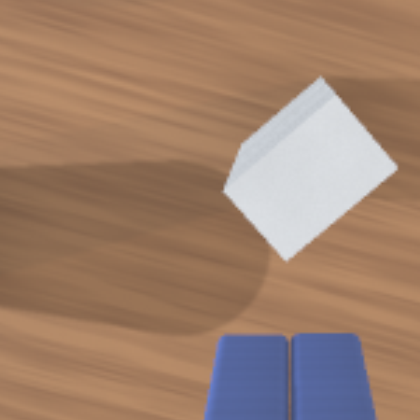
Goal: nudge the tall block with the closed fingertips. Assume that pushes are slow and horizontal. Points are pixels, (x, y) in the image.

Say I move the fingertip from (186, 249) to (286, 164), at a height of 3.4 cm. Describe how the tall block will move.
It slides along with almost no turn.
